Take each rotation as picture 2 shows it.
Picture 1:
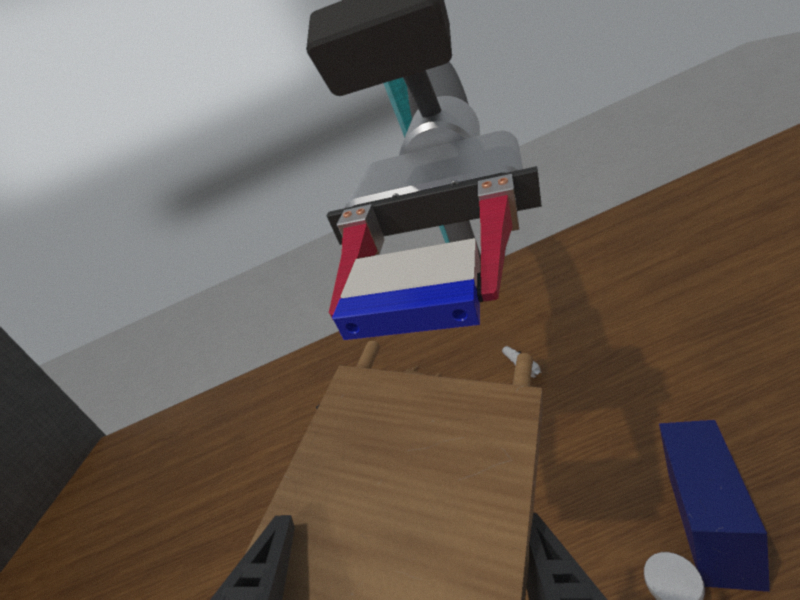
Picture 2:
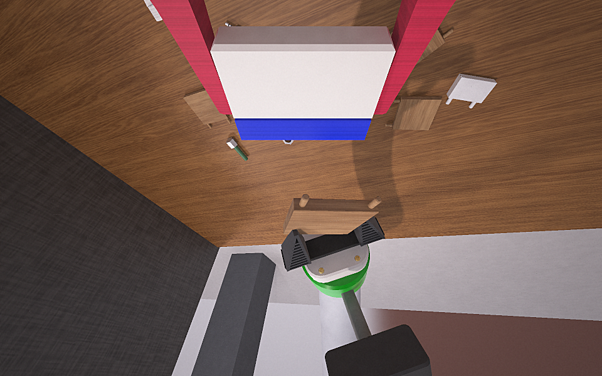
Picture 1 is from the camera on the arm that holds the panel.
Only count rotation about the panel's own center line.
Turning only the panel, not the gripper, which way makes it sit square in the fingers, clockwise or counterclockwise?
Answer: Counterclockwise
